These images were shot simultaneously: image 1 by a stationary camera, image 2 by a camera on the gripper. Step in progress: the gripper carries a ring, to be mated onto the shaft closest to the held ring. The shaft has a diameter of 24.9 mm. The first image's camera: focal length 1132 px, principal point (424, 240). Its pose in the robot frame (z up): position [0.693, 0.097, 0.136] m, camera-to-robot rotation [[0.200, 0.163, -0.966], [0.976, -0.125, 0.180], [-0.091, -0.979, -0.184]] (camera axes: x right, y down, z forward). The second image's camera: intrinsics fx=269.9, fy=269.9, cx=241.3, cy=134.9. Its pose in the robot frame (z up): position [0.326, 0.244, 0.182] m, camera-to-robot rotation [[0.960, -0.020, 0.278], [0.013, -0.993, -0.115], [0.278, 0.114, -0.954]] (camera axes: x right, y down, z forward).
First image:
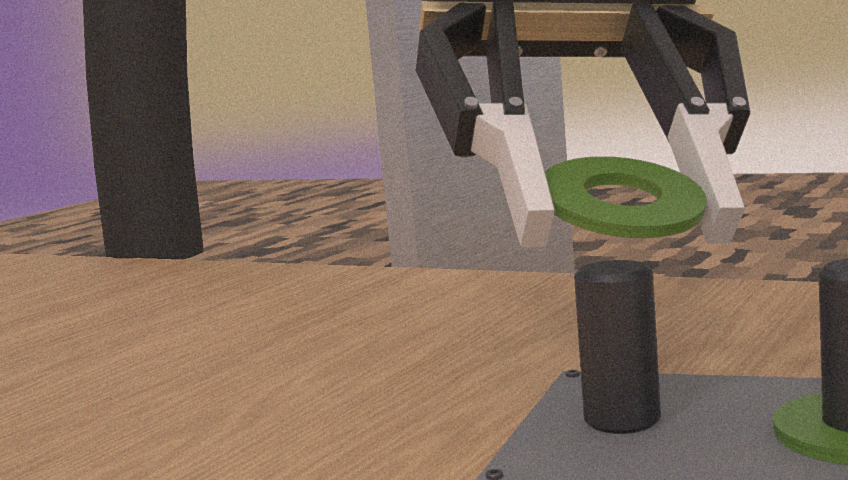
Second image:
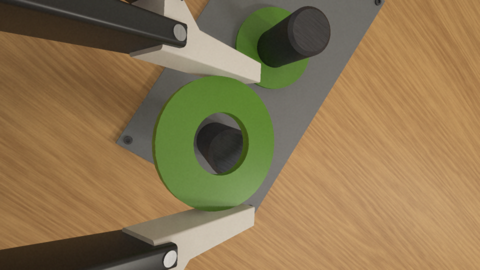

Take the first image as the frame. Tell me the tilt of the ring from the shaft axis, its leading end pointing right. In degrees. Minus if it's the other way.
-10.3
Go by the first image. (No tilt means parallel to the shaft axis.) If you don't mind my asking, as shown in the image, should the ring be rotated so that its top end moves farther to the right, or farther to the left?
Its top end should move 10.3° farther to the left.
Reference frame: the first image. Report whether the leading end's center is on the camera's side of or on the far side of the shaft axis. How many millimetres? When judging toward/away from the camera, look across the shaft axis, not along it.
Far side, 13.9 mm
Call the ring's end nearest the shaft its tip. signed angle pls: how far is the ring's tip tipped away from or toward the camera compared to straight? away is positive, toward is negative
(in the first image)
+15.4°
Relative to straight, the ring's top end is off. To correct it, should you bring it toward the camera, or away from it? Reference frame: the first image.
away
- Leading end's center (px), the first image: (621, 200)
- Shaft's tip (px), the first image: (612, 267)
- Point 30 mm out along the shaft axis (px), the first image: (607, 173)
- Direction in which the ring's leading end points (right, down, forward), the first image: [-0.05, 0.89, 0.46]
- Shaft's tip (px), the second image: (233, 154)
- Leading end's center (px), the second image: (217, 143)
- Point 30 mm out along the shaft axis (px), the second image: (253, 168)
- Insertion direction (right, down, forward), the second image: [-0.28, -0.11, 0.95]
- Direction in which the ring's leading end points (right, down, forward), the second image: [-0.56, -0.03, 0.83]
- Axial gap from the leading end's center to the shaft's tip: 18.8 mm
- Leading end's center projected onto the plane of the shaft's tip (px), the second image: (210, 137)
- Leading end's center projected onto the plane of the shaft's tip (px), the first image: (624, 257)
